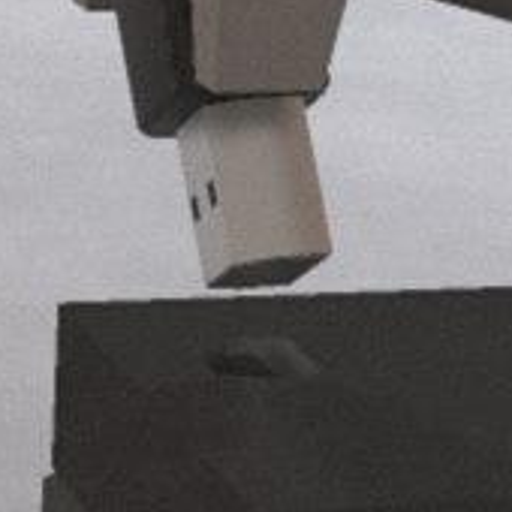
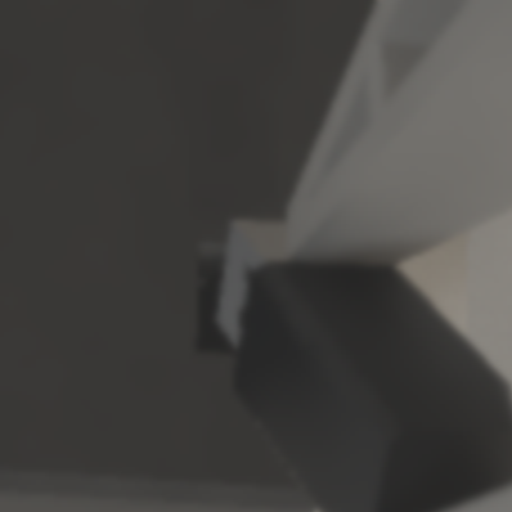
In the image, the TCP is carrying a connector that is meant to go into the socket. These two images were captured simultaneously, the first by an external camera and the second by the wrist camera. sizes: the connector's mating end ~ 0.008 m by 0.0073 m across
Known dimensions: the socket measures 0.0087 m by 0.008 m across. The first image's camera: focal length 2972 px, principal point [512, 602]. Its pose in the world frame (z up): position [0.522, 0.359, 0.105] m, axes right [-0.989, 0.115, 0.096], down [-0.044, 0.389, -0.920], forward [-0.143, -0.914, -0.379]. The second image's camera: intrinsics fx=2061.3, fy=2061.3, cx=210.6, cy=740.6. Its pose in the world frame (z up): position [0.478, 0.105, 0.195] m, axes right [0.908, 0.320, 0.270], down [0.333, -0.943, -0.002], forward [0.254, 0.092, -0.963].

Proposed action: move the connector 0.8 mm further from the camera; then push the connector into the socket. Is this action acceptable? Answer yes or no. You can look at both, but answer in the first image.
No. Swing the connector's tail end 14° to the right and 30° nearer to the camera, pivoting on its leading end. Twist it 3° clockwise, as seen from its tail end. Then make that move, and push it straight in.
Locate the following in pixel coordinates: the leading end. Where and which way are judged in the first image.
[266, 274]
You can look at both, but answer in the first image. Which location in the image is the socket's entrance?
[254, 358]
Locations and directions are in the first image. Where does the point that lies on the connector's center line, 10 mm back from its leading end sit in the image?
[240, 140]
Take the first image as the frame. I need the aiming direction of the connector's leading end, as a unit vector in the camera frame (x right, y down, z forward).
[0.19, 0.98, -0.10]
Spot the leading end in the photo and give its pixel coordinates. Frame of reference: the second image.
[269, 271]
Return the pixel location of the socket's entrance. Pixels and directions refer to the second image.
[246, 301]
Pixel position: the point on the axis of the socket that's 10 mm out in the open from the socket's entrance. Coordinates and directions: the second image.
[284, 273]
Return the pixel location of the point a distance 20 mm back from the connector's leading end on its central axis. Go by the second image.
[353, 375]
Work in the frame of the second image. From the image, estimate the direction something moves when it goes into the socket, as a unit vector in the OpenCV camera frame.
[-0.27, 0.00, 0.96]
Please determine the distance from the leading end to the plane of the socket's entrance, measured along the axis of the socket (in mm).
6.5 mm
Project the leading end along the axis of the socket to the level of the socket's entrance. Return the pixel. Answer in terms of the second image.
[244, 290]
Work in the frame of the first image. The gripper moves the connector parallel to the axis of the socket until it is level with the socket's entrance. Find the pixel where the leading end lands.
[260, 361]
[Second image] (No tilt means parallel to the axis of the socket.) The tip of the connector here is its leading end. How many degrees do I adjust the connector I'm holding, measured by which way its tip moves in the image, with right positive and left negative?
2°
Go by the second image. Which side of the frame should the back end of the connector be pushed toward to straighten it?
Left
